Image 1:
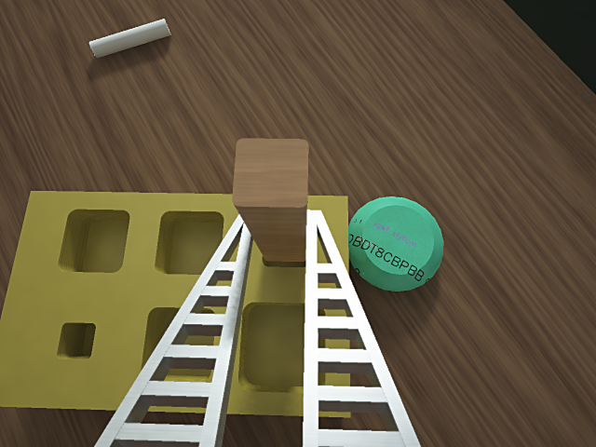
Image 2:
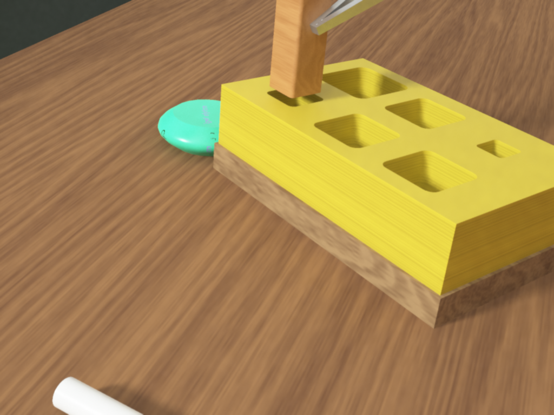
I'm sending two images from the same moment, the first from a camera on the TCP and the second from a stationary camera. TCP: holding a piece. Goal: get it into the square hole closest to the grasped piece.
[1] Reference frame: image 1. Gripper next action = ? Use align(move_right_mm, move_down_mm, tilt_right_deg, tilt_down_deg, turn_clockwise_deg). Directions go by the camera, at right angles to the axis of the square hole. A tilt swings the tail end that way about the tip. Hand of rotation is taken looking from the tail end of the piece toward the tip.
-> align(0.0, 0.5, 0, 0, 0)
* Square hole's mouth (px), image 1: [286, 244]
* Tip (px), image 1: [285, 240]
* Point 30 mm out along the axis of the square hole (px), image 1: [282, 225]
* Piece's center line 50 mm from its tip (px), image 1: [277, 203]
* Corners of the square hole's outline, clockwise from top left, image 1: [264, 221], [309, 222], [309, 267], [261, 266]
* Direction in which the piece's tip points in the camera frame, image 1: [0.02, 0.28, 0.96]
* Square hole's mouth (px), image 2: [295, 96]
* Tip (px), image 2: [295, 88]
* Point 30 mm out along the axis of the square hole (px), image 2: [301, 34]
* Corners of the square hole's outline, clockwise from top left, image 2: [264, 92], [298, 85], [326, 100], [291, 107]
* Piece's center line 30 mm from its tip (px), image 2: [301, 26]
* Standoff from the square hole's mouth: 4 mm
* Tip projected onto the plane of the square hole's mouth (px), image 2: [294, 96]
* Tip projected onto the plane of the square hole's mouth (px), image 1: [286, 242]
